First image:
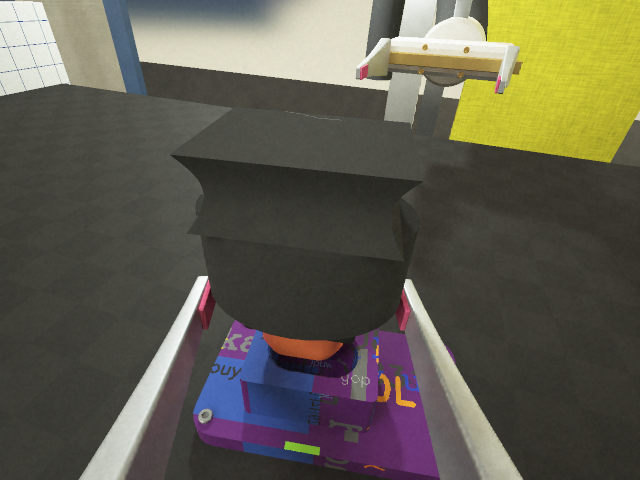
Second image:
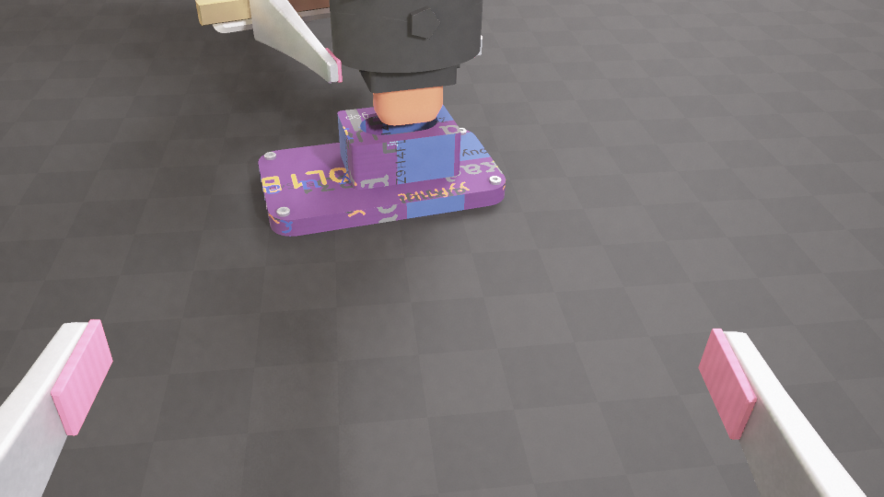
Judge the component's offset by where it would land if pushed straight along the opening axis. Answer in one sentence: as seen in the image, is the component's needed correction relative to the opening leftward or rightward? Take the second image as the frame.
Its needed correction is leftward.
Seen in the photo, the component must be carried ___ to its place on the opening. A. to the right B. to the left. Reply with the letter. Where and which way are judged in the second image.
B
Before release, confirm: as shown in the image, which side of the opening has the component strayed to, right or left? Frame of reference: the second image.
Right
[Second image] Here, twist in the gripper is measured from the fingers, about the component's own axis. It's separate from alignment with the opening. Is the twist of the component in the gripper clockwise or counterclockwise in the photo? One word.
clockwise
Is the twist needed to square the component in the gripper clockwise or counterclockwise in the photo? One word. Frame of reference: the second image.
counterclockwise
